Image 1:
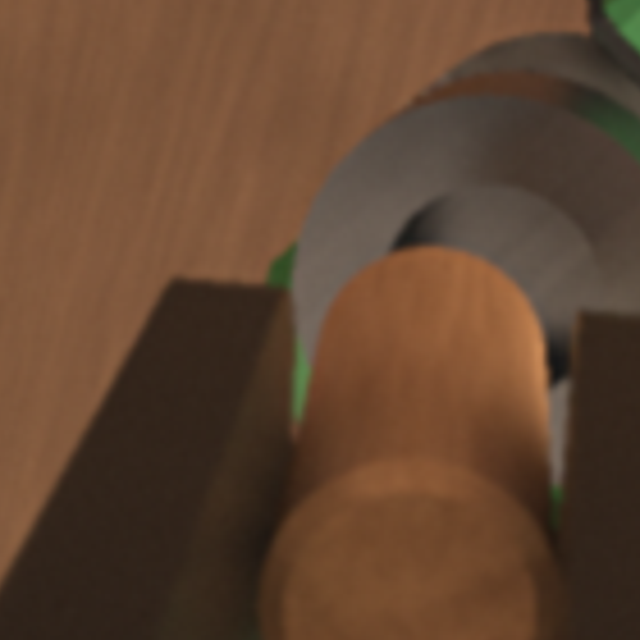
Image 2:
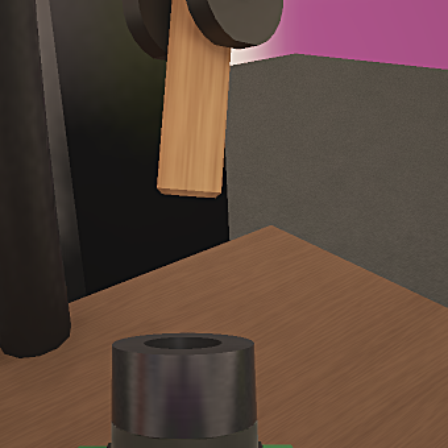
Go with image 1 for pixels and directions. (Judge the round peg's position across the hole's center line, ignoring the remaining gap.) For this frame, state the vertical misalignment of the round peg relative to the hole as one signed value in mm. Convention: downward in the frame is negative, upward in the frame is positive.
+1.7 mm

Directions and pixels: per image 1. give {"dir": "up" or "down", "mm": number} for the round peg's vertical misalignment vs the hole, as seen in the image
{"dir": "up", "mm": 1.7}

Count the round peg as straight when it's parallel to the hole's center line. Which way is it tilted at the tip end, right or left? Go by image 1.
left
